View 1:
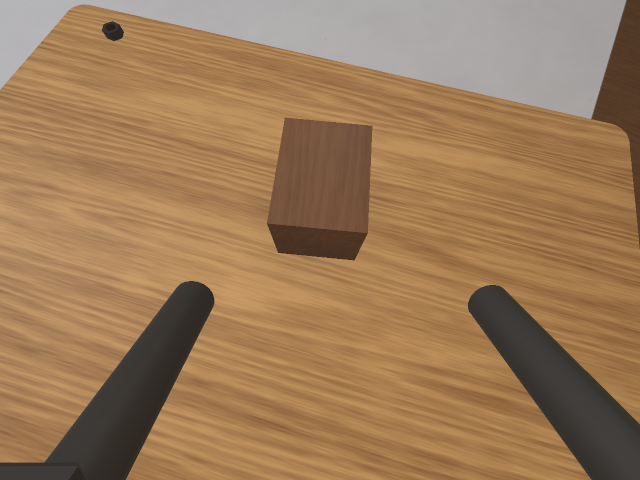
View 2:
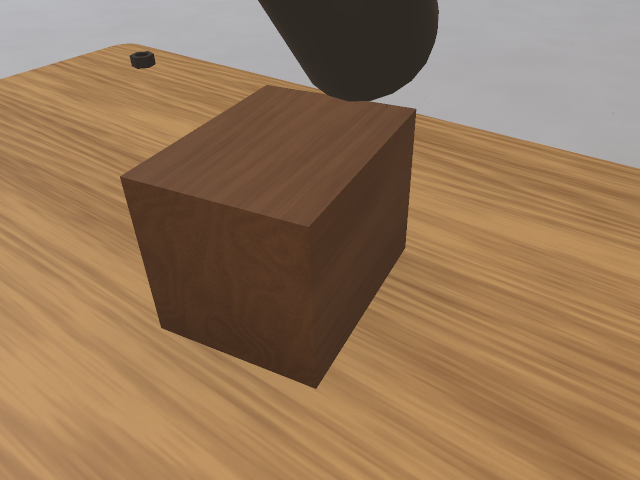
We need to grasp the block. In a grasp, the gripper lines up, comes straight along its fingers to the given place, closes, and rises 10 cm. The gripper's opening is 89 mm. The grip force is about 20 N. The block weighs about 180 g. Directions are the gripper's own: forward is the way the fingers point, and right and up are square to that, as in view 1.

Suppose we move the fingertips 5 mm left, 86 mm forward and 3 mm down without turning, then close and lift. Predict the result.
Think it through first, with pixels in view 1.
Open fingertips: [251, 216] and [393, 219]
Their height above the table: 57 mm
Way in: clear.
The fingers overlap it by 10 mm from their tips.
Width at the pads: 61 mm
Once gripped, the pads press on it head-on.
Weight: about 180 g
Center of mass: [321, 193]
The pads can hold that.
Answer: It's held firmly, and lifts cleanly.

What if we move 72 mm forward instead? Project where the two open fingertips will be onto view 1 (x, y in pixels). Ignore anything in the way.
[255, 220] and [408, 223]

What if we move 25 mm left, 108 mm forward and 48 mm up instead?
[218, 125] and [363, 128]
